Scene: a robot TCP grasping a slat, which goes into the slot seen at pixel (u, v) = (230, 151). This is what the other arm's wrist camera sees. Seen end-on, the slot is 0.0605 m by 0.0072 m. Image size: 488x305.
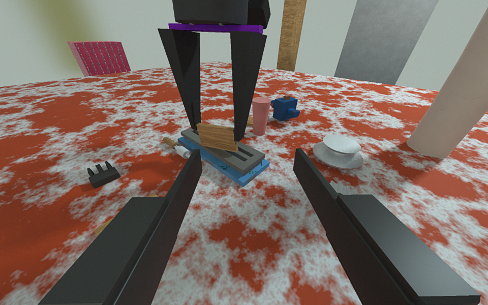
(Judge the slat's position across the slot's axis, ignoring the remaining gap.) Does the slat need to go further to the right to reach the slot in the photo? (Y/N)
Y
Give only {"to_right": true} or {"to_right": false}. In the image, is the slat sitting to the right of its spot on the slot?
{"to_right": false}
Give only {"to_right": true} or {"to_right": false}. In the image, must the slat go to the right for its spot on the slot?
{"to_right": true}
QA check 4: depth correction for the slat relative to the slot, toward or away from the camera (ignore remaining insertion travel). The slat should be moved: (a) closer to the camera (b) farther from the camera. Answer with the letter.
a
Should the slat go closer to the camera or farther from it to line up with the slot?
Closer
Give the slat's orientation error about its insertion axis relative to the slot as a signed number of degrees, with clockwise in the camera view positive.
-18°
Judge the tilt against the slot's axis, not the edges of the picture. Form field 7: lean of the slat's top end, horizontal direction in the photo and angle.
Left, 5°
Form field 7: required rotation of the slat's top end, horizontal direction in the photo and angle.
Right, 5°
